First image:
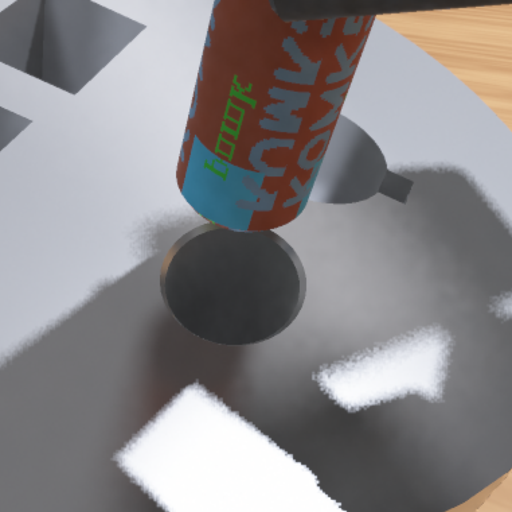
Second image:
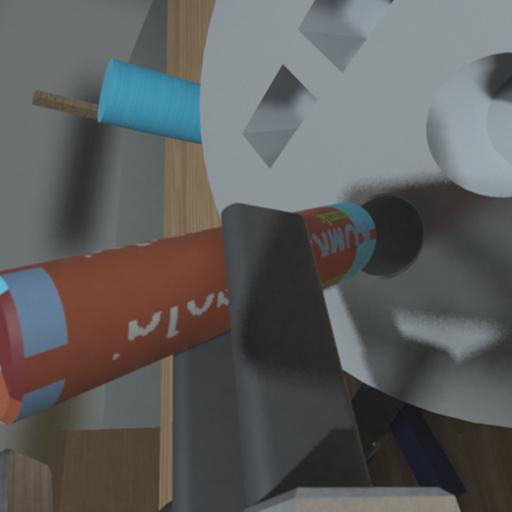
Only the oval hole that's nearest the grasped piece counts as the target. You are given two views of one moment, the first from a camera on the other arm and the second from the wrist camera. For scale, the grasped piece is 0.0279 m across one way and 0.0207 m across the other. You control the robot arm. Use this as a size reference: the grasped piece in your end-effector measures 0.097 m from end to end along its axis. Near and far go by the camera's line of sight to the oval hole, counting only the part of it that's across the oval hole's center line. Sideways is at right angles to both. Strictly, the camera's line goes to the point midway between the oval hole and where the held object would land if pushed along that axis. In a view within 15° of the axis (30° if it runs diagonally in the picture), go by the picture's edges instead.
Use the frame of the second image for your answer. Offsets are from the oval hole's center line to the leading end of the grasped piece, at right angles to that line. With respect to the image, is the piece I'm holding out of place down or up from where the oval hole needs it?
up
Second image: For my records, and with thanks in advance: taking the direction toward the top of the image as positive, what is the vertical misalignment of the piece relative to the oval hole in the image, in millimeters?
+3 mm
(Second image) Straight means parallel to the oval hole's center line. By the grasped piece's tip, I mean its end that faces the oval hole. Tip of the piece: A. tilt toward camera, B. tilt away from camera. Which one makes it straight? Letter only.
A
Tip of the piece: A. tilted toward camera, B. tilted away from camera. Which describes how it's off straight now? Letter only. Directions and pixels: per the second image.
B
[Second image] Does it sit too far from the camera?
Yes.
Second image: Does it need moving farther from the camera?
No.
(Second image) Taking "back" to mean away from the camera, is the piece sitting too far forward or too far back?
too far back
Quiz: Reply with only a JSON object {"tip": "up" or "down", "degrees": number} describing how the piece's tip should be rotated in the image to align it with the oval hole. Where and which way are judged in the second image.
{"tip": "up", "degrees": 2}
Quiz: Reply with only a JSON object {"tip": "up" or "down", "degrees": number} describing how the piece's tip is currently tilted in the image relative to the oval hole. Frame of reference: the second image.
{"tip": "down", "degrees": 2}
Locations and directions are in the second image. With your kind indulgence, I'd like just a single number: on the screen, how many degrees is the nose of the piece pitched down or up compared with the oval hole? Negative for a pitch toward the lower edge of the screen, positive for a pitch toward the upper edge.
-2°
